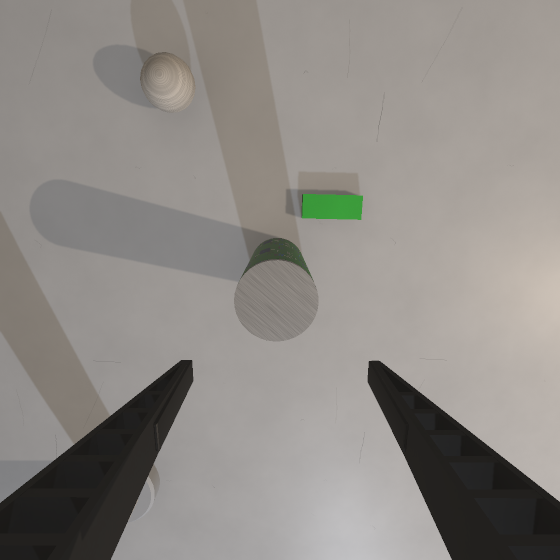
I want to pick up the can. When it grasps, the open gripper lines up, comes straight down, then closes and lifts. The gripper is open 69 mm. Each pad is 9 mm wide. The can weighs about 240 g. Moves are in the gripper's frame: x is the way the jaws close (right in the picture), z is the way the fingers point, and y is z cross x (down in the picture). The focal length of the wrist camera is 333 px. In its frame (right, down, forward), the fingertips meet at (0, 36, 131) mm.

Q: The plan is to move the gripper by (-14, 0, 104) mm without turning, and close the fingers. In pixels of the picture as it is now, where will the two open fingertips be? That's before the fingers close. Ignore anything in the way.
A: (210, 297) and (308, 297)

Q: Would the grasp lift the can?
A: No.

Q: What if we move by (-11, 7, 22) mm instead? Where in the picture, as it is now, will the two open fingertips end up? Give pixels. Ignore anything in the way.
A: (181, 360) and (330, 361)

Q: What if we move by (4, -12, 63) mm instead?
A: (226, 296) and (347, 297)
